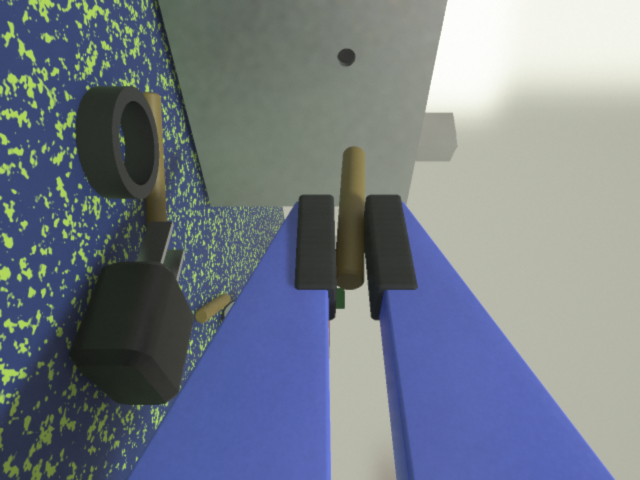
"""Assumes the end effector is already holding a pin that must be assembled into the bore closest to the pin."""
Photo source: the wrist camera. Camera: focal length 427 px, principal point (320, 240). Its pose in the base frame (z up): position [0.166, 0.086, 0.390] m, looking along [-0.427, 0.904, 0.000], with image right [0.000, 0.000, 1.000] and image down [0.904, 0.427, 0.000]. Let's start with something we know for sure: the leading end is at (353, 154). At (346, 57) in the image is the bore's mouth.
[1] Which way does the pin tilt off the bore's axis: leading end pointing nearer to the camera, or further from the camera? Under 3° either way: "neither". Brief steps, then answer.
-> Leading end at (353, 154)
30 mm back along its center line: (350, 230)
If it were straight, that would be at (361, 237)
The difference has a component of 7.4 px nearer to the camera
At about 3.16 px/mm, that's 7.4 / 3.16 = 2.3 mm
Its rear end leans asin(2.3 / 30) = 4° that way, so its leading end points further from the camera
Answer: Further

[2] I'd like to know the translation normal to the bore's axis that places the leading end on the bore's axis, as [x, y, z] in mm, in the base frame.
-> [-1.0, -3.2, -0.1]

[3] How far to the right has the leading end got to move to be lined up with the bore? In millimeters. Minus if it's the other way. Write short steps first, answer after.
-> Leading end at (353, 154), bore at (346, 57)
Gap along the axis ≈ 50.2 mm
Pushed straight in, it lands at (346, 67)
Its miss has a component of 1.2 px to the left
Scale that way ≈ 2.94 px/mm
Offset = 1.2 / 2.94 = 0.4 mm
Answer: 0.4

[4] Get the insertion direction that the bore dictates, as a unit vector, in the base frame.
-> [-0.95, 0.30, 0.00]

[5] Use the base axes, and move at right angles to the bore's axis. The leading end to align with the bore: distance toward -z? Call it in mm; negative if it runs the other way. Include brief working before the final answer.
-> Move to the right ≈ 0.4 mm, along [-0.04, -0.13, 0.99]
Move further from the camera ≈ -3.3 mm, along [0.29, 0.95, 0.13]
z: 0.4 × 0.99 + -3.3 × 0.13 = 0.0 mm
Answer: 0.0

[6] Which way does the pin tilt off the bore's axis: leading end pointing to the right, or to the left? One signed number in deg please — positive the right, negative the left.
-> 4

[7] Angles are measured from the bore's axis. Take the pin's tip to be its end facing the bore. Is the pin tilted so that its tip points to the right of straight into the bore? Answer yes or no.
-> yes

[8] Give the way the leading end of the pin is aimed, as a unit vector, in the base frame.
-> [-0.93, 0.36, 0.08]

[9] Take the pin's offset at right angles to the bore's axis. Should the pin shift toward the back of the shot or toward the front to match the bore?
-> Toward the front

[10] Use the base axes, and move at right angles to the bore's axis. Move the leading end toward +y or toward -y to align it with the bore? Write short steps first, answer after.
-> Move to the right ≈ 0.4 mm, along [-0.04, -0.13, 0.99]
Move further from the camera ≈ -3.3 mm, along [0.29, 0.95, 0.13]
y: 0.4 × -0.13 + -3.3 × 0.95 = -3.2 mm
Answer: -y
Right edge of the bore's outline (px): (355, 56)
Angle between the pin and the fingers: 6°
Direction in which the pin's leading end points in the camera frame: [0.08, -0.69, 0.72]
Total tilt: 6°
